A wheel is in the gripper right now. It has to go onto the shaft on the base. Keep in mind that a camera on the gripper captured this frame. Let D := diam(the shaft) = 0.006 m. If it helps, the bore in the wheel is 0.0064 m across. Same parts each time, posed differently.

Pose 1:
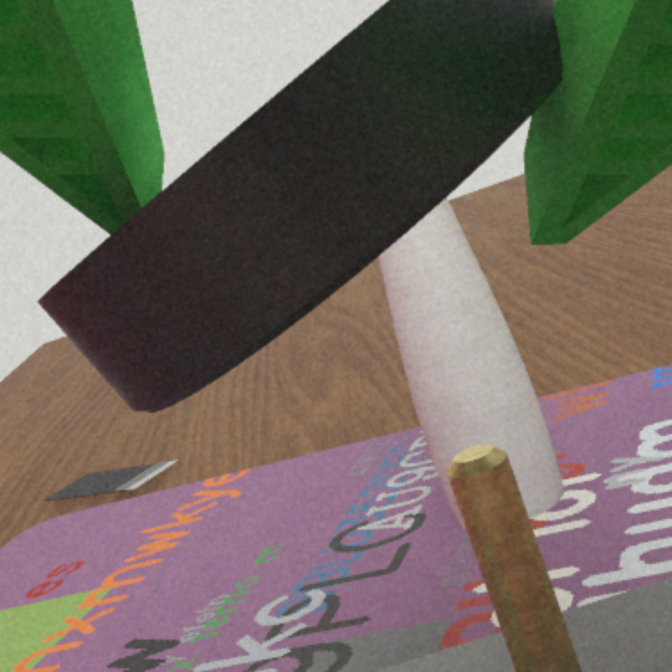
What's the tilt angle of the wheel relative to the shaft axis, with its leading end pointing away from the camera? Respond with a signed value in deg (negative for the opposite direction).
+2
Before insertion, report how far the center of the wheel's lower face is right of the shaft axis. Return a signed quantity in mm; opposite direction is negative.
-3
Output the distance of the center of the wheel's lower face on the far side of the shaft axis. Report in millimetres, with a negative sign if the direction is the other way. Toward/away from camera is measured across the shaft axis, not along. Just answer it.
-4
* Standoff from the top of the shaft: 24 mm

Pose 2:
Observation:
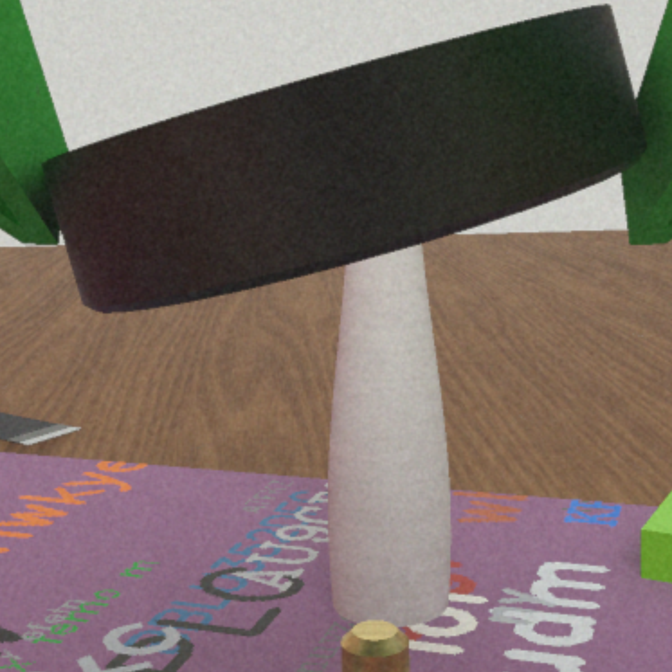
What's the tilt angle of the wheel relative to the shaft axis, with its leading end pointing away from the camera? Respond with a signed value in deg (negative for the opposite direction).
-1
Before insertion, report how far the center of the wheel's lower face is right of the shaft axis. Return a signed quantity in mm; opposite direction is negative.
0
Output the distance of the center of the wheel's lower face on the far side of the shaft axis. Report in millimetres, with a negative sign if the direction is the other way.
+4
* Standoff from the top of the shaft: 35 mm

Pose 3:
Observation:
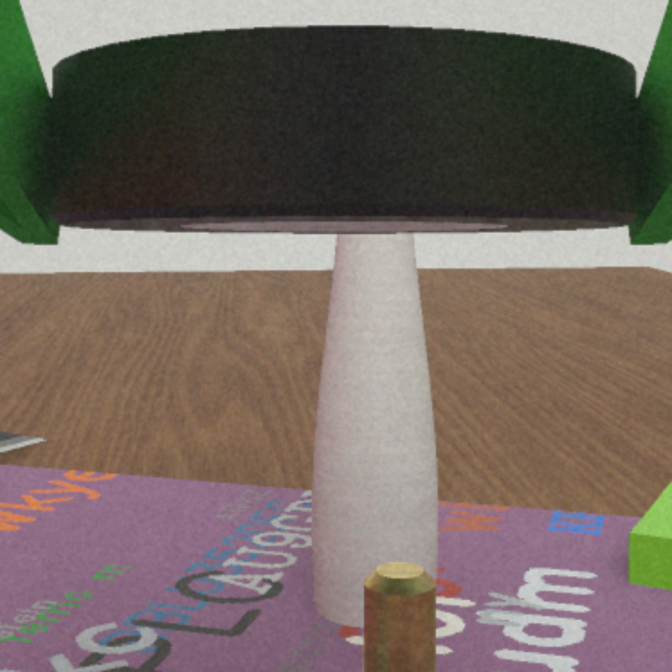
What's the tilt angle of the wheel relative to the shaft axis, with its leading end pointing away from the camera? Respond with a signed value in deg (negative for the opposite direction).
-5
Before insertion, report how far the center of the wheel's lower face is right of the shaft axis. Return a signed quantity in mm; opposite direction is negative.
-5
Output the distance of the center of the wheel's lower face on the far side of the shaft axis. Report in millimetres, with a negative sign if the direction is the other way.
+8
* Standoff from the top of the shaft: 28 mm
